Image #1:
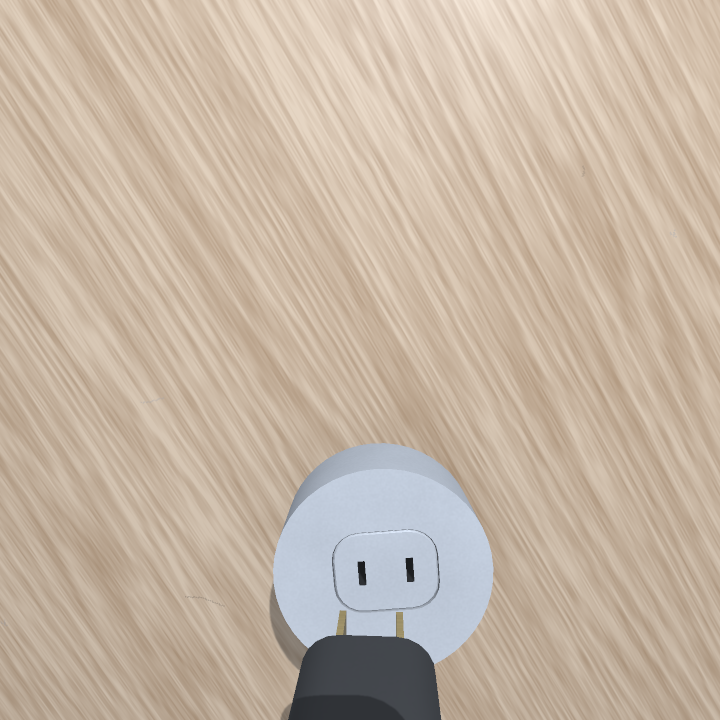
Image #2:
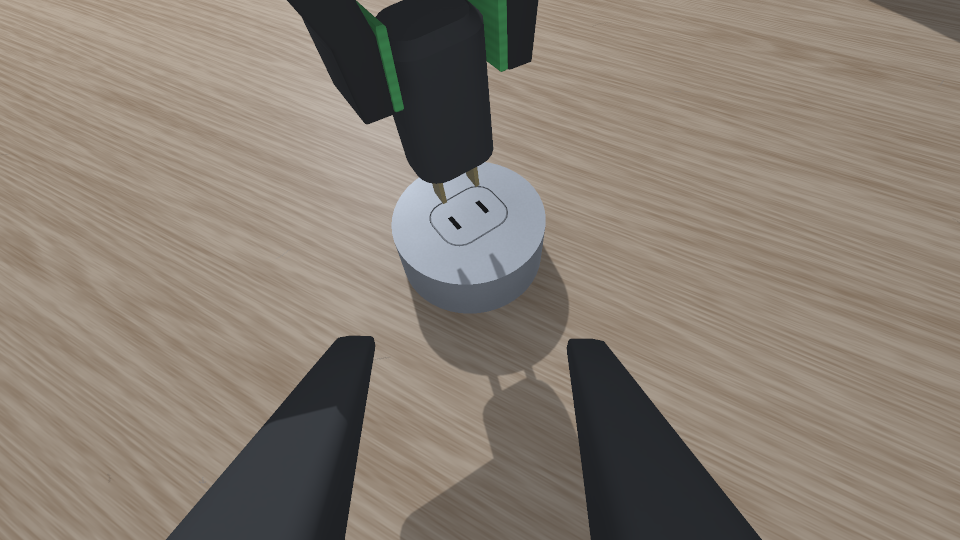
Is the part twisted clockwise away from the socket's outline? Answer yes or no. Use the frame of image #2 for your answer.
Yes
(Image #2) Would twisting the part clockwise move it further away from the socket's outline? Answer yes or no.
Yes
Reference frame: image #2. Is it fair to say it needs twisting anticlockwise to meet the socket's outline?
Yes
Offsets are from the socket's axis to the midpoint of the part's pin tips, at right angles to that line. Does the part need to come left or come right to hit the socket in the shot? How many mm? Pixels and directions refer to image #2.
Right, 3.1 mm
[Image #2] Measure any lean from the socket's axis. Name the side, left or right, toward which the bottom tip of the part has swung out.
right
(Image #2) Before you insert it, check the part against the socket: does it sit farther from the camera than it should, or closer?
Closer
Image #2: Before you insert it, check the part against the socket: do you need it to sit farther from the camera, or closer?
Farther
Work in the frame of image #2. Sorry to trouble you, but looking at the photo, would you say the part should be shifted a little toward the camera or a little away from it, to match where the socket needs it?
away
